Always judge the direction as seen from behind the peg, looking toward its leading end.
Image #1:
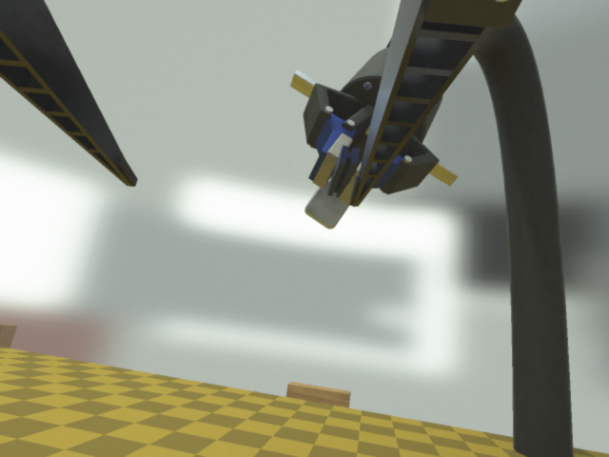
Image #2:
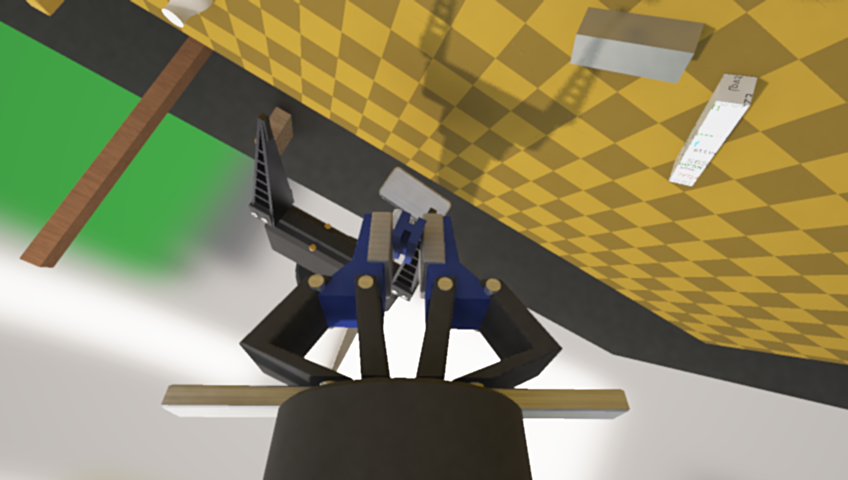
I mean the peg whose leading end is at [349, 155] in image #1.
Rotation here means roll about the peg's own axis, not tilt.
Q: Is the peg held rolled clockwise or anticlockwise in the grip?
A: clockwise

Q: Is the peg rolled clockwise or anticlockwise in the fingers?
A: clockwise
